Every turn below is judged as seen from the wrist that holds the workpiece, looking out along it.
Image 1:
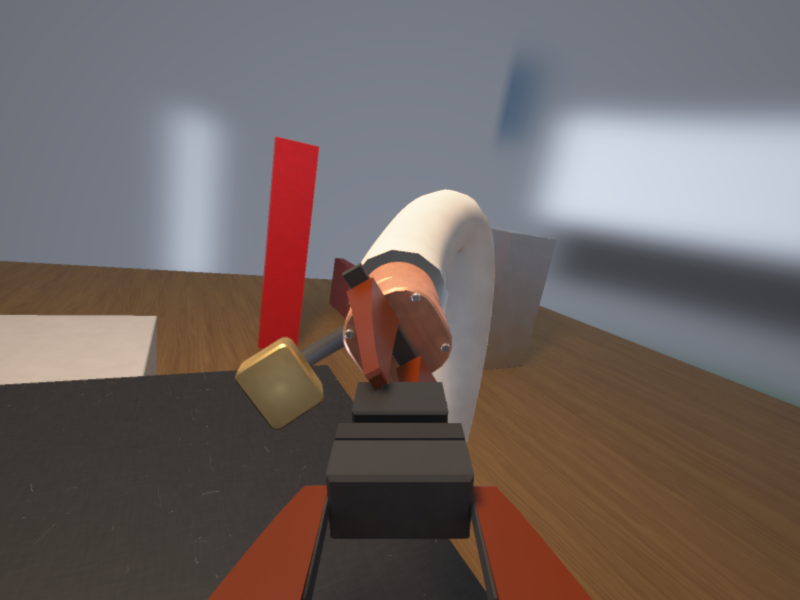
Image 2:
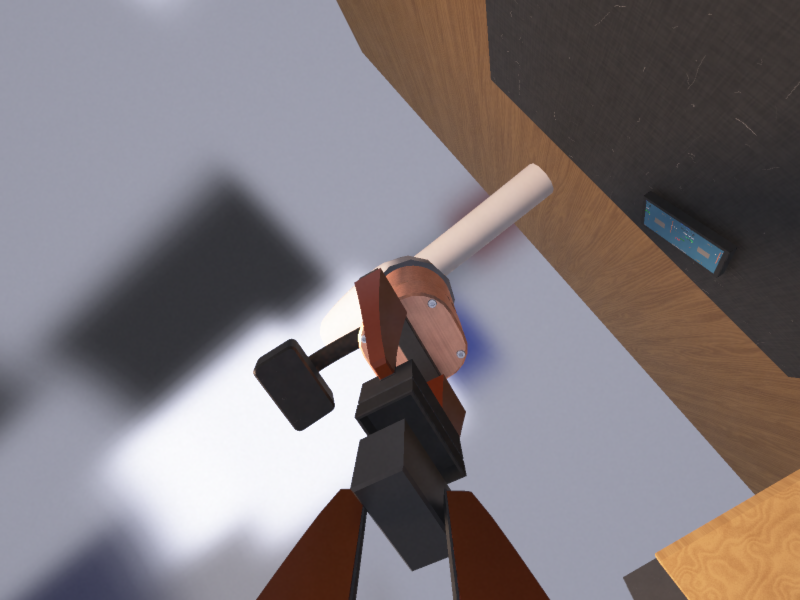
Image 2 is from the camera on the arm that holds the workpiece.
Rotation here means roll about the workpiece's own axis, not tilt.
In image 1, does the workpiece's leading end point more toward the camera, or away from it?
toward

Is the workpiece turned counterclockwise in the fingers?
yes

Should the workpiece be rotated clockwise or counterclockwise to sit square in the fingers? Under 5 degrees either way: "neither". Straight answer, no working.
clockwise
